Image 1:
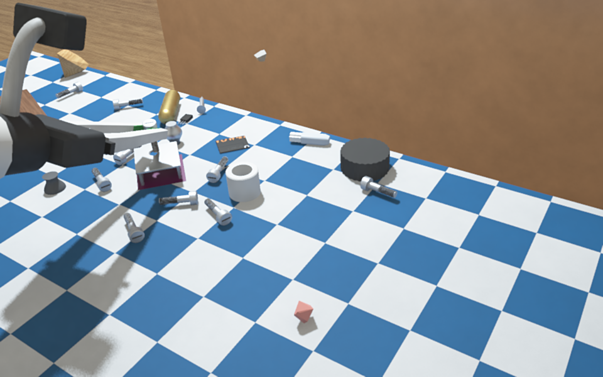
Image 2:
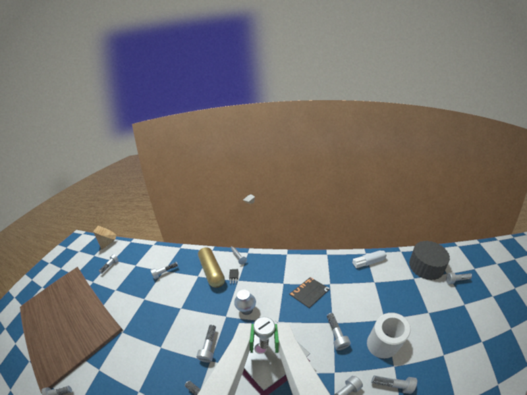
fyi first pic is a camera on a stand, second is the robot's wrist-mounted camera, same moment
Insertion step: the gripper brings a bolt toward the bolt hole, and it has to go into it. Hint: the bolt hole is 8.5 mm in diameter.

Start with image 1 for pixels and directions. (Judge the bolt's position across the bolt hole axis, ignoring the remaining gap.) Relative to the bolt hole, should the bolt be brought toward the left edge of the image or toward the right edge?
It should be brought toward the left edge.
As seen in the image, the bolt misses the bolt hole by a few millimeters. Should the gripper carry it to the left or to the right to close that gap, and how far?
To the left, 4 mm
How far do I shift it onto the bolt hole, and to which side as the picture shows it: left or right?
4 mm to the left
